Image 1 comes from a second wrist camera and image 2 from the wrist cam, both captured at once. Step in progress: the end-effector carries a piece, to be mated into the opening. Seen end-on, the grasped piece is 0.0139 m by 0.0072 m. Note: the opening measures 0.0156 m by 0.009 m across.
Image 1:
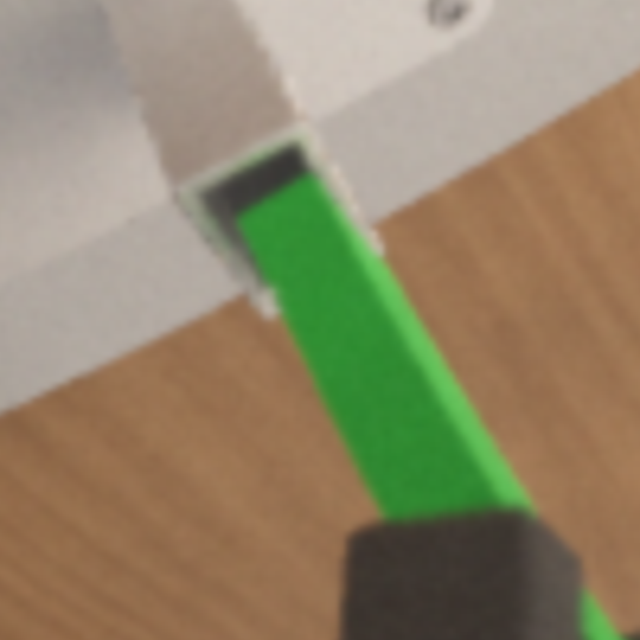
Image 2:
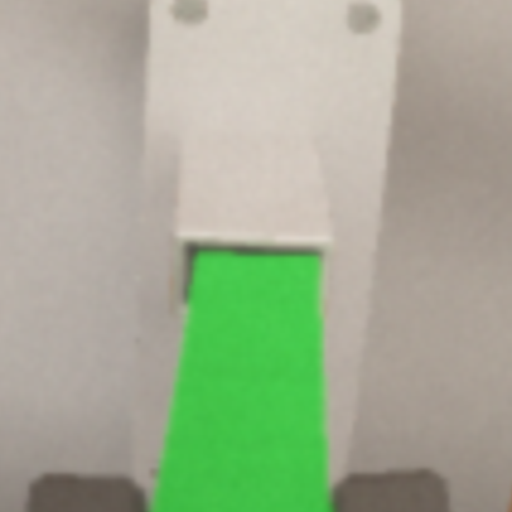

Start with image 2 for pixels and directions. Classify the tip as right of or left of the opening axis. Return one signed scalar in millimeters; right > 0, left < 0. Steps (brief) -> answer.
Tip at [258, 278], opening at [251, 281]
Gap along the axis ≈ 2.1 mm
Pushed straight in, it lands at [258, 270]
Its miss has a component of 7.4 px right
Scale that way ≈ 8.56 px/mm
Offset = 7.4 / 8.56 = 0.9 mm
=> +0.9
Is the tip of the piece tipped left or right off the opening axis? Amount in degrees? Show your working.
Tip at [258, 278]
30 mm back along its center line: [248, 433]
If it were straight, that would be at [266, 435]
The difference has a component of 18.1 px left
At about 11.0 px/mm, that's 18.1 / 11.0 = 1.6 mm
Its rear end leans asin(1.6 / 30) = 3° that way, so its tip points right
=> 3° right
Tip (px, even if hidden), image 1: [312, 240]
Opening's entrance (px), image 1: [284, 228]
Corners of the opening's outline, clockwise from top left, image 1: [197, 197], [294, 145], [364, 255], [274, 303]
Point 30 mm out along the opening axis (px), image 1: [424, 494]
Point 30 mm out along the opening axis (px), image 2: [257, 434]
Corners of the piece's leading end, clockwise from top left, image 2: [203, 256], [313, 257], [313, 300], [204, 299]
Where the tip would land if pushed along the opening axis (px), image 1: [303, 224]
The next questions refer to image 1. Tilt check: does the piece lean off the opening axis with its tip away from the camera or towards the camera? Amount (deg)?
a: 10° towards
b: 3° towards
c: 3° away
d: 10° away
c
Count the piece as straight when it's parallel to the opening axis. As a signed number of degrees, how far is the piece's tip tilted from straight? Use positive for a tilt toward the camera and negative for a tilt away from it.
-3°
